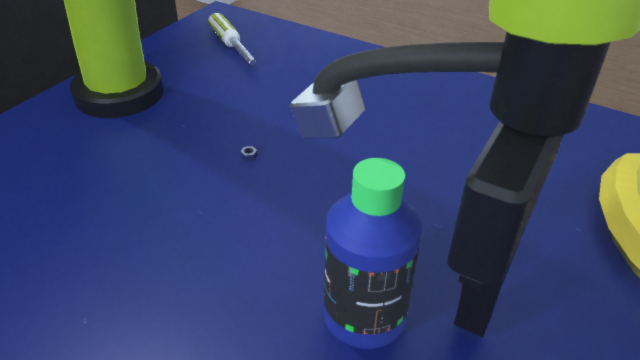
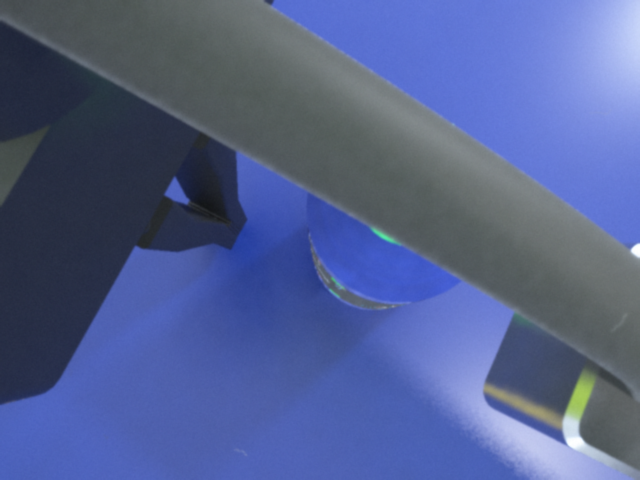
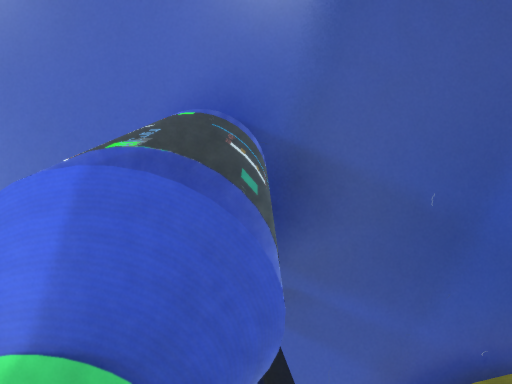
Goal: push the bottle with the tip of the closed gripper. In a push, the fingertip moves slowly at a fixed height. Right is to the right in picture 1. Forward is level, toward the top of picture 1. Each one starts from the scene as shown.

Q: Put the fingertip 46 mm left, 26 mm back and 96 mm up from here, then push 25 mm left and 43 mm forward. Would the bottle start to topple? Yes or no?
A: Yes

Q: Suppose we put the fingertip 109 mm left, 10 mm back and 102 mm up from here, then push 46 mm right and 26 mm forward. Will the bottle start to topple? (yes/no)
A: yes
